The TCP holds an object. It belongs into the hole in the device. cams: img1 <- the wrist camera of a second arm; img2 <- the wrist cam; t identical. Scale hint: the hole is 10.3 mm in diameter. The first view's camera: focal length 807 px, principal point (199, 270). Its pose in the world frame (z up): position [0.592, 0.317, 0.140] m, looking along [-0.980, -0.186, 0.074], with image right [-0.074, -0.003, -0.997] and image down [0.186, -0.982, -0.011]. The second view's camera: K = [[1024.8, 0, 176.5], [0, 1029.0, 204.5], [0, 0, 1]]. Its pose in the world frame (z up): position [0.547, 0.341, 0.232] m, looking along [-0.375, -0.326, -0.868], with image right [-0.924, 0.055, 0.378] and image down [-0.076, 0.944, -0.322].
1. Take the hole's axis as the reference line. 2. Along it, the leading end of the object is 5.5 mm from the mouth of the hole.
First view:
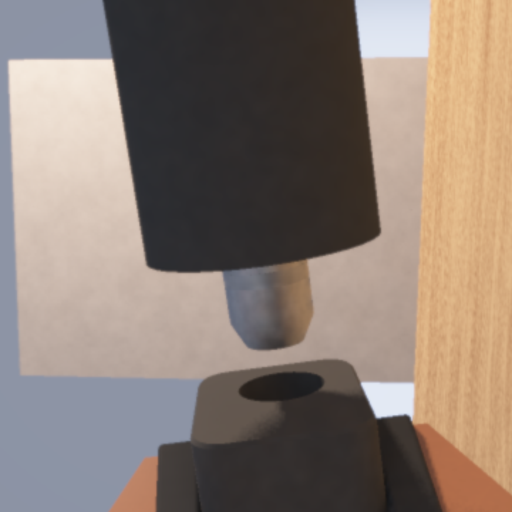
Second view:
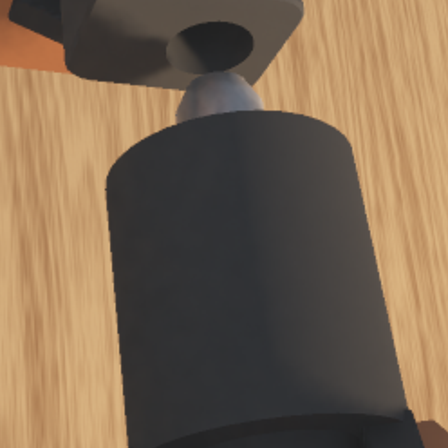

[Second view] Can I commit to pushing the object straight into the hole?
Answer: Yes. It's lined up and straight, so push it straight in.
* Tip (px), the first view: (275, 341)
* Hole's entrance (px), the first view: (281, 385)
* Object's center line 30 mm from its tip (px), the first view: (239, 81)
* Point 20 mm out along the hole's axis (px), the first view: (258, 219)
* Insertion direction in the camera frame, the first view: [0.15, 0.97, 0.17]
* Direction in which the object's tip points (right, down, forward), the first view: [0.15, 0.97, 0.17]
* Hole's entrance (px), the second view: (209, 48)
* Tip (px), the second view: (216, 88)
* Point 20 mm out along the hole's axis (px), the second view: (233, 203)
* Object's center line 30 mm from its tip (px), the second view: (254, 341)
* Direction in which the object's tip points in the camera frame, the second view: [-0.11, -0.89, 0.45]
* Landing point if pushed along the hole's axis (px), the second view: (209, 48)
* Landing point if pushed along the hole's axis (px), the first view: (281, 385)
